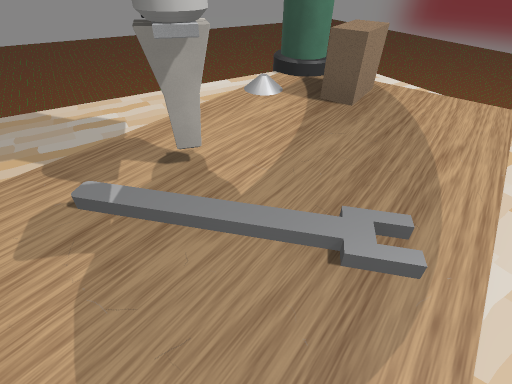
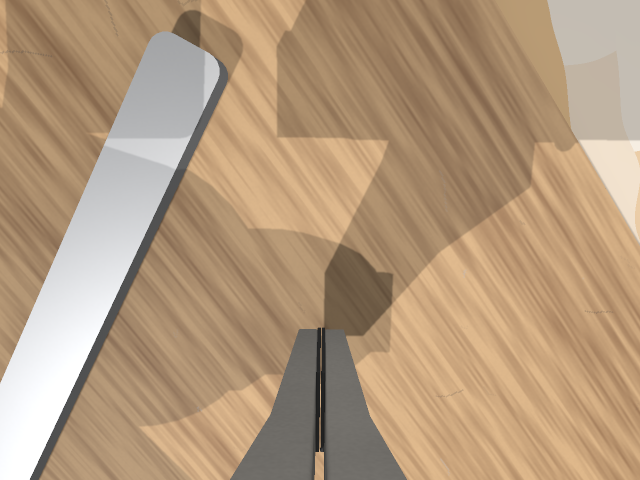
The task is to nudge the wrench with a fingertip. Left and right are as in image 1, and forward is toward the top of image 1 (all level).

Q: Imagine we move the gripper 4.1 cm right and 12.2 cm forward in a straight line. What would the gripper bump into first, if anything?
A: Nothing
